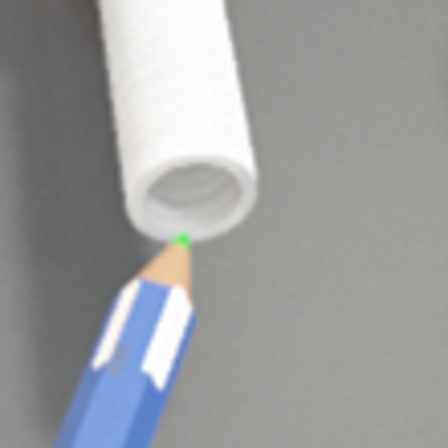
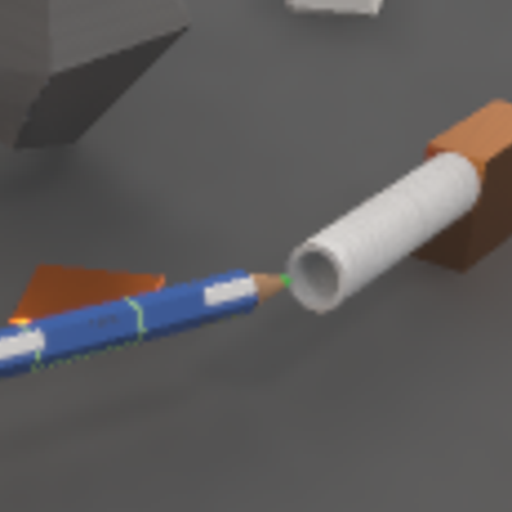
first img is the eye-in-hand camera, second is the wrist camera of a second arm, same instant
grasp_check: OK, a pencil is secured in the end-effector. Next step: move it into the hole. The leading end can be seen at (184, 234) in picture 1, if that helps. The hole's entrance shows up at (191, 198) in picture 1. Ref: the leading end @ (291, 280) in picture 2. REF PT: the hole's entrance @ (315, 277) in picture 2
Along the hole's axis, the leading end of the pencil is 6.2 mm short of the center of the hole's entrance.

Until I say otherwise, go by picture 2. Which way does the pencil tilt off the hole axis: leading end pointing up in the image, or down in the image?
Down
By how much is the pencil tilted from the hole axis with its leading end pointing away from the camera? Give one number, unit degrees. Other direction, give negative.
-15
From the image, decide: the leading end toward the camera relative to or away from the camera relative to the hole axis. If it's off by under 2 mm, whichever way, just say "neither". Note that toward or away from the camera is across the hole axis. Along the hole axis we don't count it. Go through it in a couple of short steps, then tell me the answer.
Picture 2: leading end at (291, 280), hole at (315, 277)
Picture 1: leading end at (184, 234), hole at (191, 198)
Let g be the gap along the axis, d the offset away from picture 2's camera, and s the offset downward in picture 2
s ≈ -2.2 mm
In picture 2 it looks 4.0 mm out along the axis: 0.61 g + 0.79 d + 0.01 s = 4.0
In picture 1 it looks -1.3 mm across the axis (right is positive): -0.87 d + 0.48 s = -1.3
Solving: g = 6.2 mm, d = 0.3 mm
=> neither
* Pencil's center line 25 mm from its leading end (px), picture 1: (113, 416)
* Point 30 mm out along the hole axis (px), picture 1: (229, 432)
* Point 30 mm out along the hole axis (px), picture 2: (228, 337)
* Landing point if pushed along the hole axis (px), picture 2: (308, 268)
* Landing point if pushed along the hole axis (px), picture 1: (177, 189)
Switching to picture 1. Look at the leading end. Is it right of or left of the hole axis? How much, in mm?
Left, 1.3 mm
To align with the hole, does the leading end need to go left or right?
Right
